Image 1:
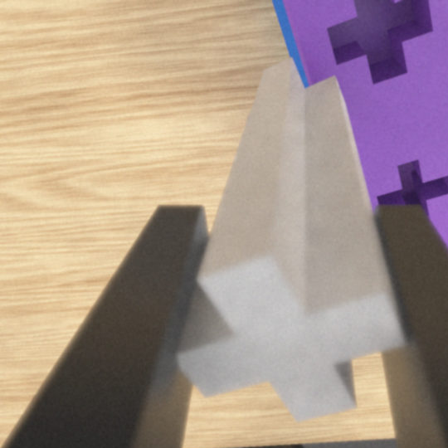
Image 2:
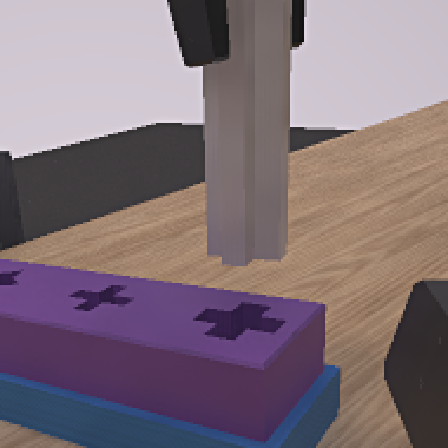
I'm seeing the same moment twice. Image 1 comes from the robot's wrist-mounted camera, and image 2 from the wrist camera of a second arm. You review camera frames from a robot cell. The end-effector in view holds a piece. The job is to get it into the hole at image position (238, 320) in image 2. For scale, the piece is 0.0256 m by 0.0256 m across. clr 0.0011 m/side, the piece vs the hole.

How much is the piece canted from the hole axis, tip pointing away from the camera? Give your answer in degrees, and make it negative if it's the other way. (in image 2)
-1
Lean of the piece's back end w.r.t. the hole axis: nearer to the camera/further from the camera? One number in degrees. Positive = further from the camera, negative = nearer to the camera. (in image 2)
1
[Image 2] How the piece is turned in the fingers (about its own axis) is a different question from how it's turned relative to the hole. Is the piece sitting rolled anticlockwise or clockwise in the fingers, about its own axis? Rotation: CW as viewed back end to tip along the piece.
Anticlockwise
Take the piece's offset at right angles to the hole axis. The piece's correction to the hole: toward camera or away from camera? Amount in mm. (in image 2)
Toward camera, 29.2 mm.
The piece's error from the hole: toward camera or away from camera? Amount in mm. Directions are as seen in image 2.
Away from camera, 29.2 mm.
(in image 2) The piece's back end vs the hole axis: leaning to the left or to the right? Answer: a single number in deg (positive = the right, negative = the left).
1
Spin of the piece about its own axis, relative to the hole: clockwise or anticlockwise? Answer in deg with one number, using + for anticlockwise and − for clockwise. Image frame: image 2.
5
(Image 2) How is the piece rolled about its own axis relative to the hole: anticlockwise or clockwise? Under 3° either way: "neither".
Anticlockwise
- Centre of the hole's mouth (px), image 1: (380, 29)
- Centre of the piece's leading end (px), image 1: (296, 108)
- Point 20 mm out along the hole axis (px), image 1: (394, 42)
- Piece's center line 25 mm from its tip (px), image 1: (295, 141)
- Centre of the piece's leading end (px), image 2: (246, 254)
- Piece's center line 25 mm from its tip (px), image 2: (246, 182)
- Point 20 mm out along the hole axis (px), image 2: (237, 260)
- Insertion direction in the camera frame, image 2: [0.11, 0.90, 0.42]
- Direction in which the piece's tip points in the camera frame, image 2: [0.09, 0.91, 0.40]
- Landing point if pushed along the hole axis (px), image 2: (247, 286)
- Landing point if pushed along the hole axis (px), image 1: (296, 96)
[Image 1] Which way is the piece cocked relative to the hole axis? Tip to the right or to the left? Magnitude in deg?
Right, 2°
